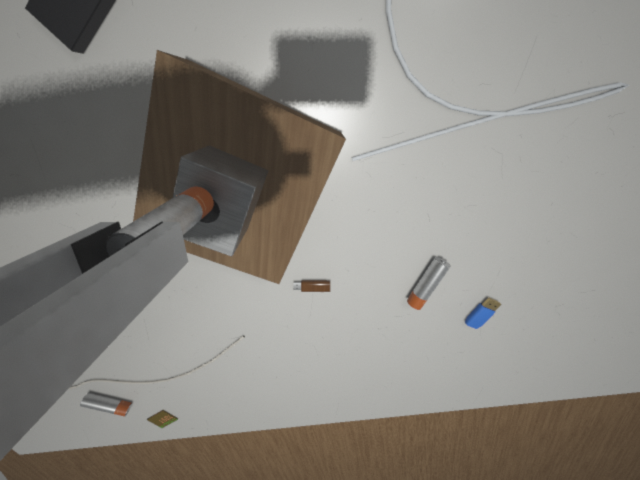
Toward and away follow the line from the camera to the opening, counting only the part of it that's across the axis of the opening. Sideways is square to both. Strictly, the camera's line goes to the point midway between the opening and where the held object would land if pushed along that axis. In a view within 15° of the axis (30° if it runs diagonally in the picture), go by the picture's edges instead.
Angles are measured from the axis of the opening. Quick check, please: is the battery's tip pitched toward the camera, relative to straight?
Yes
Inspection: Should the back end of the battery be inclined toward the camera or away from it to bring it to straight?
The back end should be inclined 2° toward the camera.
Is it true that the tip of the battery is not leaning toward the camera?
No
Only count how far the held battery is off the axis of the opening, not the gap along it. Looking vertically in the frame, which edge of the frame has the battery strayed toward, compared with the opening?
The top edge
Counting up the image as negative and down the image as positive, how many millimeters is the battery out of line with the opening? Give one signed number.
-4.8 mm
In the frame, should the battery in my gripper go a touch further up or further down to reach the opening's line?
down
